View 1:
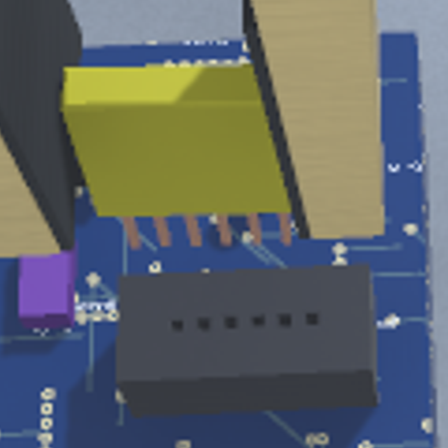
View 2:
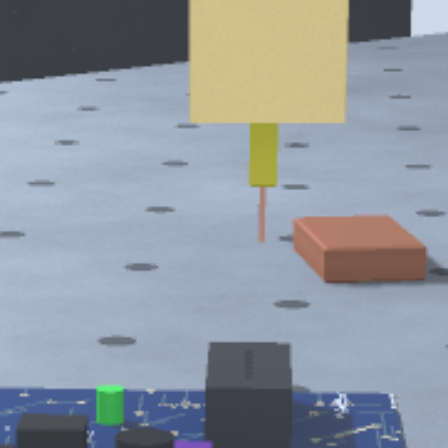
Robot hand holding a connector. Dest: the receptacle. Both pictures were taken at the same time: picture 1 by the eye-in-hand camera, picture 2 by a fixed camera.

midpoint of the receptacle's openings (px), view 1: (243, 321)
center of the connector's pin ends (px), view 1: (211, 241)
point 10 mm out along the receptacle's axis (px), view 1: (227, 271)
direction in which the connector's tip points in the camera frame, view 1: [-0.03, 0.34, 0.94]
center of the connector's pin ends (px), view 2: (261, 234)
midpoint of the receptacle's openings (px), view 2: (249, 364)
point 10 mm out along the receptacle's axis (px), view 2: (250, 291)
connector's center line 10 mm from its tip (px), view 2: (263, 157)
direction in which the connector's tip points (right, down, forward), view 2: [-0.01, 0.97, 0.24]
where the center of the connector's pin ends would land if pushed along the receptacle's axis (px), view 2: (259, 364)
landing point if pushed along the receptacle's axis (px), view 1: (241, 335)
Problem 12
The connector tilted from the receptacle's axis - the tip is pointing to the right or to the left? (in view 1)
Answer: left
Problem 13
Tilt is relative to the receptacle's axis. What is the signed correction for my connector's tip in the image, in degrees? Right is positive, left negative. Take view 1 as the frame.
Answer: 3°
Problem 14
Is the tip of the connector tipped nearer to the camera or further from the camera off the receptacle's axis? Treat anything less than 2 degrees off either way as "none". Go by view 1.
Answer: none
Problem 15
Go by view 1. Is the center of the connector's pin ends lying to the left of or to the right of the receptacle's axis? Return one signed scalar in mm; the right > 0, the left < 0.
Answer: -1
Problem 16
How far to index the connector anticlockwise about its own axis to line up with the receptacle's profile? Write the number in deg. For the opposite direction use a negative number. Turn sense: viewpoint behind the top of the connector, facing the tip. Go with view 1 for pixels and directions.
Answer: 0
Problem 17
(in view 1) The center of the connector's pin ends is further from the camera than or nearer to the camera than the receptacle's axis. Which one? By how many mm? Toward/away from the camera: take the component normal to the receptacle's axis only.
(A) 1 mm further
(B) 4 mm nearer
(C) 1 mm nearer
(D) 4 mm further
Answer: C
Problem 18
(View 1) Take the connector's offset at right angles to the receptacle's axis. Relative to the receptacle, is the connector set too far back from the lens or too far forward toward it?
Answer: Too far forward toward the lens, 1 mm.
